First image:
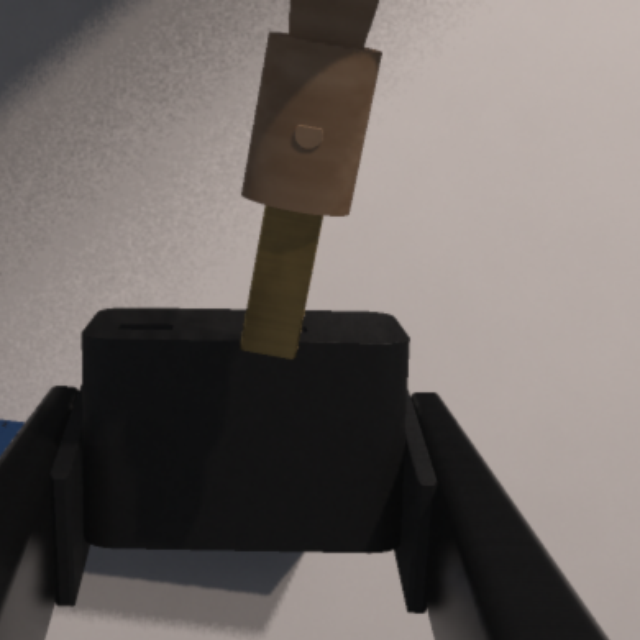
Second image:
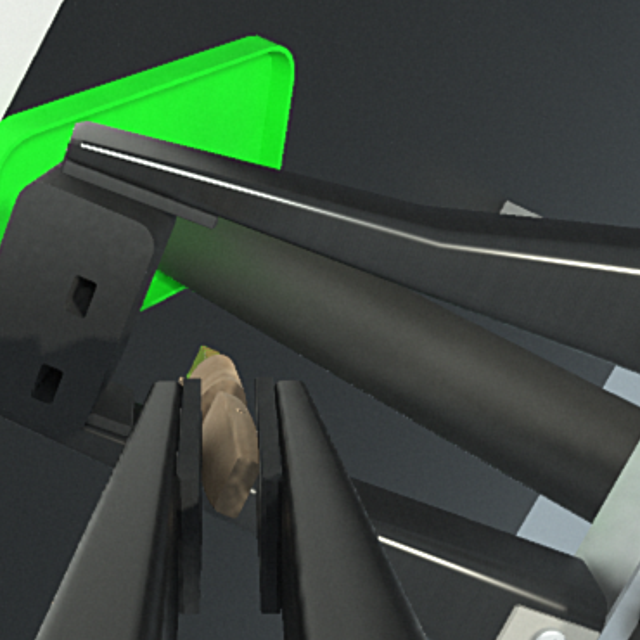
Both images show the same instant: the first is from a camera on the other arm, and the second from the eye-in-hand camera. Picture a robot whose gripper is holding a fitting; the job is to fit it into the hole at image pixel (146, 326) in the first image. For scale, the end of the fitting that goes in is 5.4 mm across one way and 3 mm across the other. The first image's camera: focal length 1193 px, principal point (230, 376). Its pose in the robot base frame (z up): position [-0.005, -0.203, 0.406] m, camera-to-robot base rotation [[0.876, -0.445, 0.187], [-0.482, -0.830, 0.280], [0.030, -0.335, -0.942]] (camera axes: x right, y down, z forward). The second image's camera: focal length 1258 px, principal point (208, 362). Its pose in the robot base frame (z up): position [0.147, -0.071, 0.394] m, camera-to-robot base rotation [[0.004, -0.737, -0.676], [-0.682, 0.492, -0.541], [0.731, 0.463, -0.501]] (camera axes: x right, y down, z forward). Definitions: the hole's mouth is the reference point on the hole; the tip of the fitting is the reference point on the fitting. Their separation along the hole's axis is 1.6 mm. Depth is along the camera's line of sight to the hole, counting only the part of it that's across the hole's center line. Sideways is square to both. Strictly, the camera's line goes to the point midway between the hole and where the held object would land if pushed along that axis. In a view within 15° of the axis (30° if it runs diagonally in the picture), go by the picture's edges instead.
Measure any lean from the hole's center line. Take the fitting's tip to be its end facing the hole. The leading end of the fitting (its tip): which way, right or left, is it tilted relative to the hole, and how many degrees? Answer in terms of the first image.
Left, 8°
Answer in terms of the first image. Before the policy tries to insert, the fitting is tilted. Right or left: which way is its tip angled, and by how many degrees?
Left, 8 degrees
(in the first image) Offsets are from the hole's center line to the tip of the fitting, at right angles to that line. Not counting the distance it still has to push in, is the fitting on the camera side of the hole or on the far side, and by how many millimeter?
On the camera side, 21.4 mm.
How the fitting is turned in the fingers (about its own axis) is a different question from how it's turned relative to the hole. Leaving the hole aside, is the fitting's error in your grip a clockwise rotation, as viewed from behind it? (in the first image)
Yes
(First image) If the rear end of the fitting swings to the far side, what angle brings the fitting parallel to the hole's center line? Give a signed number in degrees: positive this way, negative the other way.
8
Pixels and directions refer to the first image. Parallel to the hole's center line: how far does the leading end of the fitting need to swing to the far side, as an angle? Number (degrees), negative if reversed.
-8
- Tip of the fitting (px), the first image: (267, 350)
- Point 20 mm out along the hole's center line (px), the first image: (146, 146)
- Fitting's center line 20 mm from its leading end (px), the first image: (306, 142)
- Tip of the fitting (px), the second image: (203, 364)
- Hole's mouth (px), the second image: (46, 384)
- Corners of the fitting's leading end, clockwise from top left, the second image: (201, 344), (219, 352), (204, 384), (186, 376)
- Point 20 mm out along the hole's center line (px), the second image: (12, 431)
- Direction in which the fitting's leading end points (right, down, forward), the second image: [-0.07, -0.23, 0.97]
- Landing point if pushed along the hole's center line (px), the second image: (204, 361)
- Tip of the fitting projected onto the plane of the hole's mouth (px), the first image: (267, 366)
